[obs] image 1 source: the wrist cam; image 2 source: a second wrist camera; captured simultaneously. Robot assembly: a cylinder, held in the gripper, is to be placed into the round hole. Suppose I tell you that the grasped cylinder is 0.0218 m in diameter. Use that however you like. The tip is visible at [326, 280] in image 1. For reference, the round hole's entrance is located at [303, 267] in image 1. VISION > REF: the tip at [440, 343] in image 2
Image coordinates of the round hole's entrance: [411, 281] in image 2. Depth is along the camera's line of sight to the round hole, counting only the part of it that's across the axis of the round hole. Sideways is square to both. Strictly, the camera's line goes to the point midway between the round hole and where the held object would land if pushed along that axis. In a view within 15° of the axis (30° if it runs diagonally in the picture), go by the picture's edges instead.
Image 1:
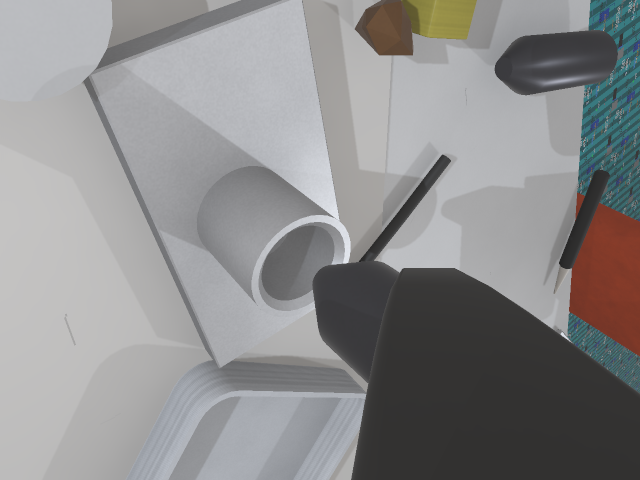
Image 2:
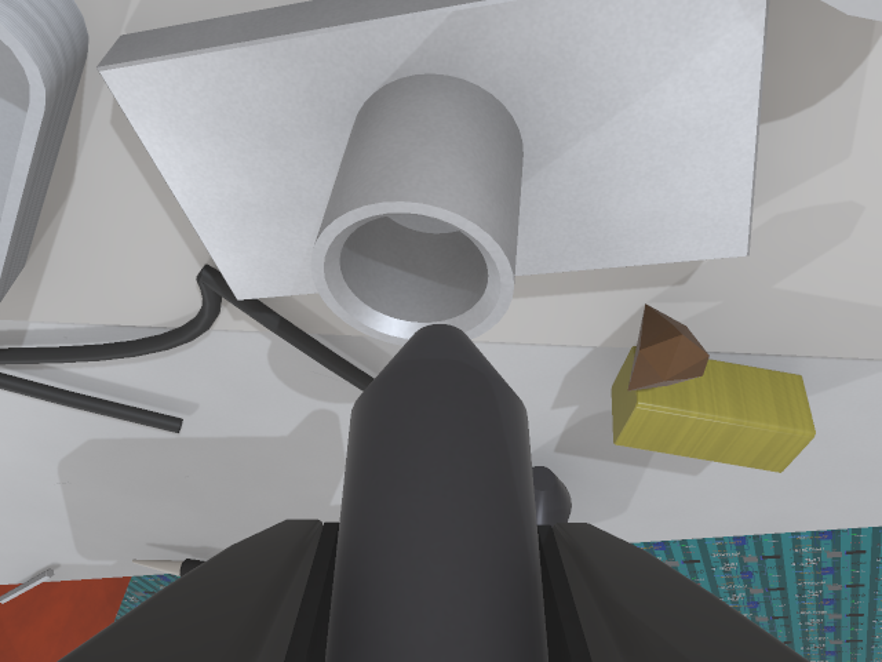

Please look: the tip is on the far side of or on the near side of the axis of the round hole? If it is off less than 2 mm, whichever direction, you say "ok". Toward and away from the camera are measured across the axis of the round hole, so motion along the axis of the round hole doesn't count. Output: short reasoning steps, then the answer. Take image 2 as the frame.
Image 2: tip at [440, 343], round hole at [411, 281]
Image 1: tip at [326, 280], round hole at [303, 267]
Let g be the gap along the axis, d the offset away from image 2's camera, and s the offset to the right in image 2
s ≈ 5.4 mm
In image 2 it looks 7.5 mm out along the axis: 0.72 g + 0.69 d - 0.02 s = 7.5
In image 1 it looks -1.5 mm across the axis (down is positive): -0.71 d - 0.71 s = -1.5
Solving: g = 13.7 mm, d = -3.3 mm
So: near side
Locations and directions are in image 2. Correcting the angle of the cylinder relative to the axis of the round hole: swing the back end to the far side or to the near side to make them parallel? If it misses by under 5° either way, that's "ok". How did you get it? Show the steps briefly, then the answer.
If it were straight, the cylinder would be seen about 50° from end-on
It's seen about 49° from end-on
Its back end leans 50 - 49 = 1° to the near side, so its tip points to the far side
So: ok
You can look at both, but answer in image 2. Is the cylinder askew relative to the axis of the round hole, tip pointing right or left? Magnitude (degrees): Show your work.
Tip at [440, 343]
30 mm back along its center line: [438, 551]
If it were straight, that would be at [408, 552]
The difference has a component of 28.1 px right
At about 9.18 px/mm, that's 28.1 / 9.18 = 3.1 mm
Its back end leans asin(3.1 / 30) = 6° that way, so its tip points left
So: 6° left
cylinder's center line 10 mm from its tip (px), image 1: [351, 299]
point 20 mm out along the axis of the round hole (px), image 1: [349, 310]
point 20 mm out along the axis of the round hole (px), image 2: [391, 388]
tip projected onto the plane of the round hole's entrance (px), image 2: [450, 272]
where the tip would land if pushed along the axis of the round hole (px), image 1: [295, 252]
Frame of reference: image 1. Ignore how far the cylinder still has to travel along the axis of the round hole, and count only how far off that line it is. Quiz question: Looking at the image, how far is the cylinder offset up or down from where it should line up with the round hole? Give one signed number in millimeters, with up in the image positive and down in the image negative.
+1.5 mm
